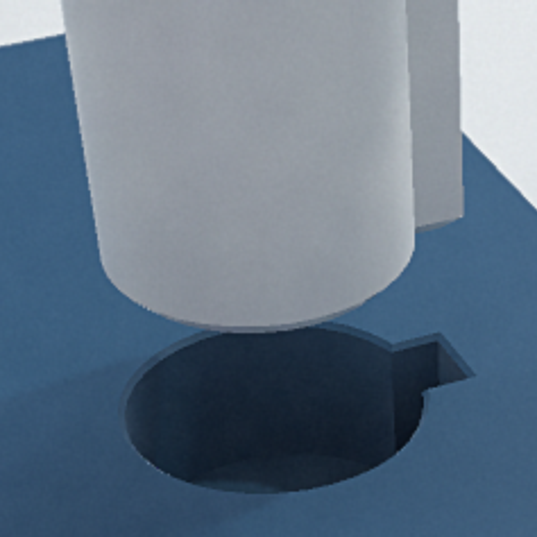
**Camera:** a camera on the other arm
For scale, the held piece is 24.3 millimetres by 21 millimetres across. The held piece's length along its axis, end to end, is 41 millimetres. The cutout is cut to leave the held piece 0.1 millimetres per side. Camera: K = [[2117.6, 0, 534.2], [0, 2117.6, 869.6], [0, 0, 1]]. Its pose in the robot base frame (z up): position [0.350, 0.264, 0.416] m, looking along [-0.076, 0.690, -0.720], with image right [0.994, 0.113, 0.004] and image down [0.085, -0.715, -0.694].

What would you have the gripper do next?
It's lined up and straight, so guide it straight in.
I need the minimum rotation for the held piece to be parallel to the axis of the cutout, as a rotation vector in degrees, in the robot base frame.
[0, 0, 0]
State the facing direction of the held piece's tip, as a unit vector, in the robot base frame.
[0.00, 0.00, -1.00]
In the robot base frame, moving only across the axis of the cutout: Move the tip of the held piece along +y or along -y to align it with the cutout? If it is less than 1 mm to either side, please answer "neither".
neither
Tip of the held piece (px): [259, 258]
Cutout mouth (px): [274, 401]
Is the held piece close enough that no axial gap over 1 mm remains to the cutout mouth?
No
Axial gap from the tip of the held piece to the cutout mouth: 11.3 mm
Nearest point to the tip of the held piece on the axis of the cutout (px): [260, 258]
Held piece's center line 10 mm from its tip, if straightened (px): [246, 117]
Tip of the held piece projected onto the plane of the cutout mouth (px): [274, 400]
